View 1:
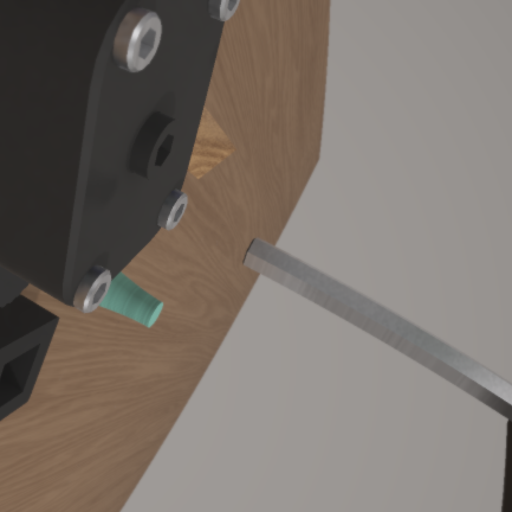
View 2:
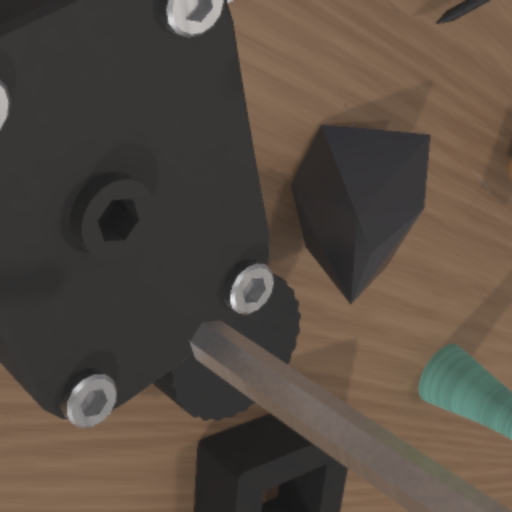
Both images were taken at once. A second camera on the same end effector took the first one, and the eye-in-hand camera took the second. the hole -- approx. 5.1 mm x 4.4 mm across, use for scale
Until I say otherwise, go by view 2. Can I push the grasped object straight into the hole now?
No. Shift the grasped object 0.004 m up in the image and 0.006 m towards the camera. Then guide it straight in.
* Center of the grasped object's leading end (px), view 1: x=249, y=250
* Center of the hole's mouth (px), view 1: x=164, y=150
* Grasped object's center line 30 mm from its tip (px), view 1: x=454, y=366
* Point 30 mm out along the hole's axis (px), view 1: x=378, y=264
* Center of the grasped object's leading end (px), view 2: x=206, y=338
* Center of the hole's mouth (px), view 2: x=118, y=220
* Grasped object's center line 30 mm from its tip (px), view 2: x=437, y=496
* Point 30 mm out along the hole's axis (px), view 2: x=306, y=345
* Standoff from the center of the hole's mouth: 0.015 m
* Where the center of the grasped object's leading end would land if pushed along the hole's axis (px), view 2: x=127, y=280
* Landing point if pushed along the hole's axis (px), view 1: x=150, y=197
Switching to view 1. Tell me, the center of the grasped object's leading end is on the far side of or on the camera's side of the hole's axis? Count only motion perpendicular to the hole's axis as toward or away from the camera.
Far side
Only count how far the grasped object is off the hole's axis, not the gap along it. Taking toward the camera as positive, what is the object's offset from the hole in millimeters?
-3 mm
